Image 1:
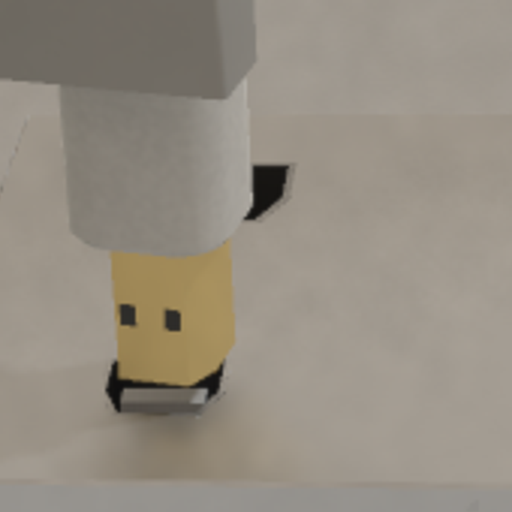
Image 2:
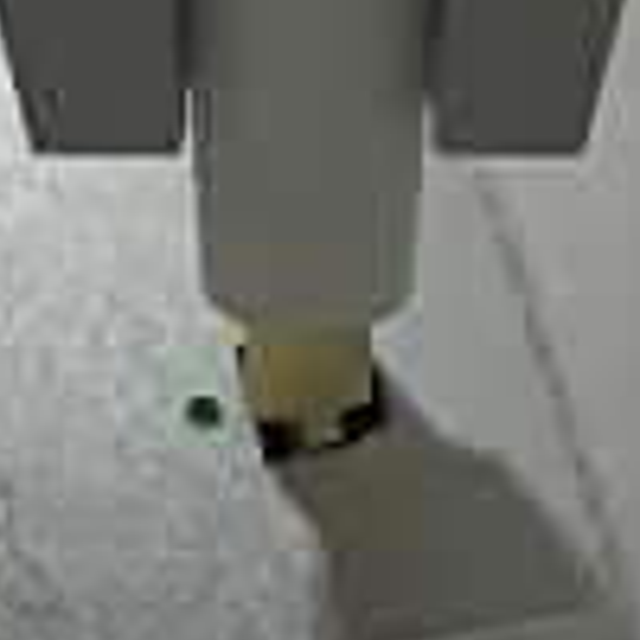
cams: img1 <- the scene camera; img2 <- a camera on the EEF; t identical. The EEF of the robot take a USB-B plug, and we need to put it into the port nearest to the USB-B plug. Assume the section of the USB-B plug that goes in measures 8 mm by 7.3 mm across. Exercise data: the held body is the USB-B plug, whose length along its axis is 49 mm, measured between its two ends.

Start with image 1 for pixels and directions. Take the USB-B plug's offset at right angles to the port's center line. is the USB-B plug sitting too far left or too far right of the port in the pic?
too far right
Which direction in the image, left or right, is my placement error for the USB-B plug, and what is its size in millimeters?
Right, 1 mm
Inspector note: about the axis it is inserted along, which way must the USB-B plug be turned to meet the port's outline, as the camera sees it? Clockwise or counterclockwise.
counterclockwise
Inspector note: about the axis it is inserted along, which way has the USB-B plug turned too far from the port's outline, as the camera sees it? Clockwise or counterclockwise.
clockwise
